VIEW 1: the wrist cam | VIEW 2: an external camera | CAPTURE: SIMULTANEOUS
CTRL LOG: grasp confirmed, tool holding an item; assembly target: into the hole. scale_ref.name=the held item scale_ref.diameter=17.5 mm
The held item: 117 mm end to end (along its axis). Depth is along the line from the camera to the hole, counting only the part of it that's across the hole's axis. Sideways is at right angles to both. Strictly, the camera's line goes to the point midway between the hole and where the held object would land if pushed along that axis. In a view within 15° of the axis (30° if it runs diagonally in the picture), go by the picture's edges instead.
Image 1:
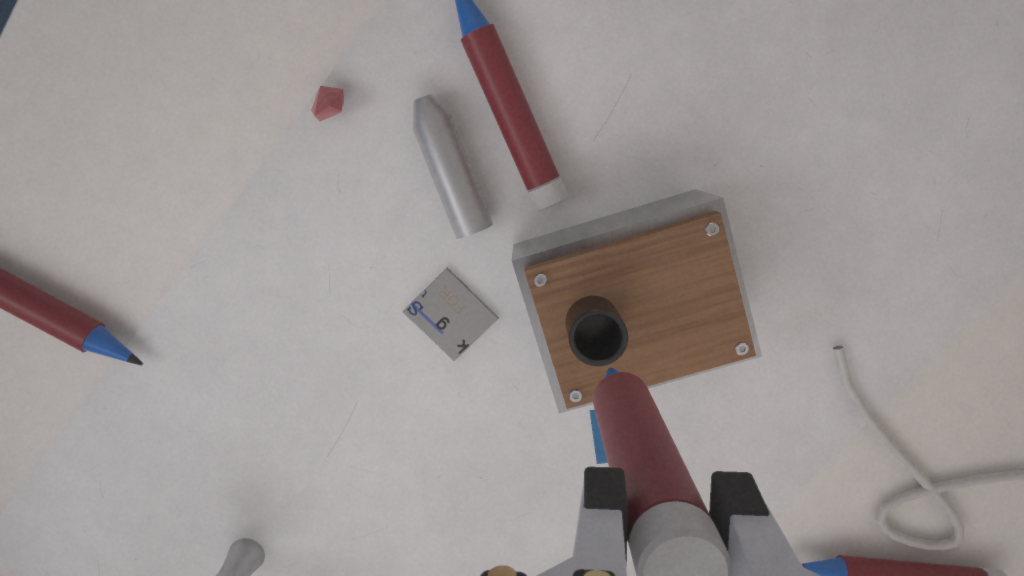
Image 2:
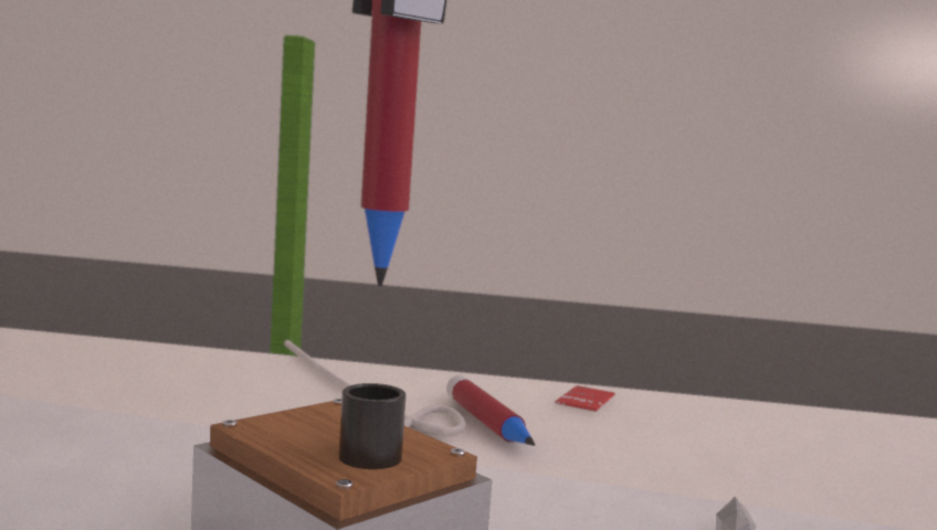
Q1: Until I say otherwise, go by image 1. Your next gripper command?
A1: It's lined up and straight, so slide it straight in.
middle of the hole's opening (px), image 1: (598, 338)
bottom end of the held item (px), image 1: (610, 369)
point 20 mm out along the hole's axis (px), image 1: (604, 353)
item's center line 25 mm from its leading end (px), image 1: (620, 395)
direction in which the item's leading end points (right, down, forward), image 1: [0.02, -0.21, 0.98]
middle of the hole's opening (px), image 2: (374, 391)
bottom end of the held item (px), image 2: (380, 285)
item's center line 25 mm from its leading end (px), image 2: (384, 217)
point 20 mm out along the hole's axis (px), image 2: (377, 339)
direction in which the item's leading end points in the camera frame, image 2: [-0.08, 0.99, 0.15]
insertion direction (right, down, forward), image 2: [-0.07, 0.99, 0.15]
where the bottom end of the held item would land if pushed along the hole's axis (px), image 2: (373, 391)
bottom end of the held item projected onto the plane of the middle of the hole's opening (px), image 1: (598, 337)
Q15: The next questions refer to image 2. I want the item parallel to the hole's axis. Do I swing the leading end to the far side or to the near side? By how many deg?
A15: 0°
